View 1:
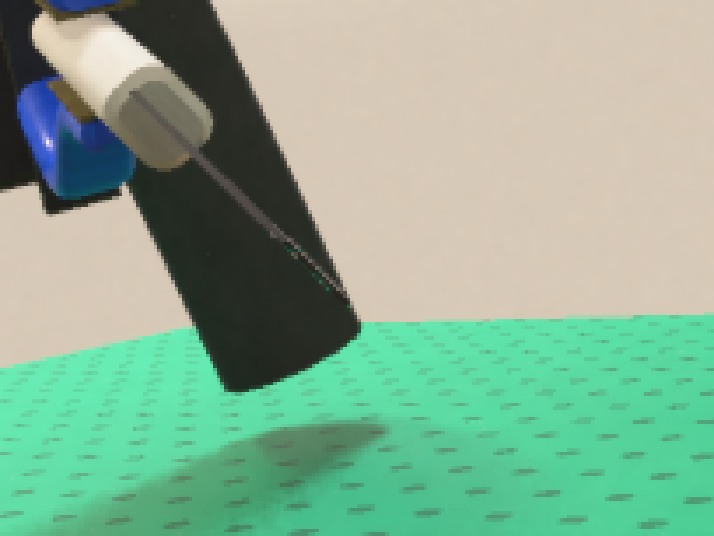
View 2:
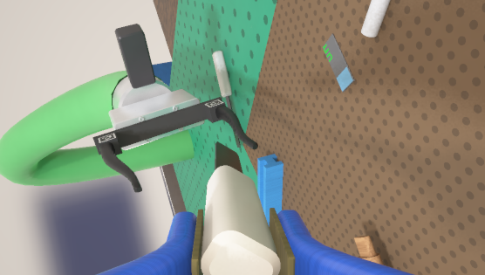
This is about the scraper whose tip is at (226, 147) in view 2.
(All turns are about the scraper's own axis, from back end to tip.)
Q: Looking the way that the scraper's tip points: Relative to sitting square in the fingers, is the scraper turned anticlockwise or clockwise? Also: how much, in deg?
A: 32° clockwise

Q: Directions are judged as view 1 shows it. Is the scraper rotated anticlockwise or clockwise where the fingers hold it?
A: Anticlockwise

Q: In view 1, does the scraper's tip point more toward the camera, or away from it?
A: Toward

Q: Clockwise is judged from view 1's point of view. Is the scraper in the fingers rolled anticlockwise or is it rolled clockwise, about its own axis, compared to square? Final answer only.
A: Anticlockwise

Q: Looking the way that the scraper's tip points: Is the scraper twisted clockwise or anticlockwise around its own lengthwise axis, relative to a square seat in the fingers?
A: Clockwise
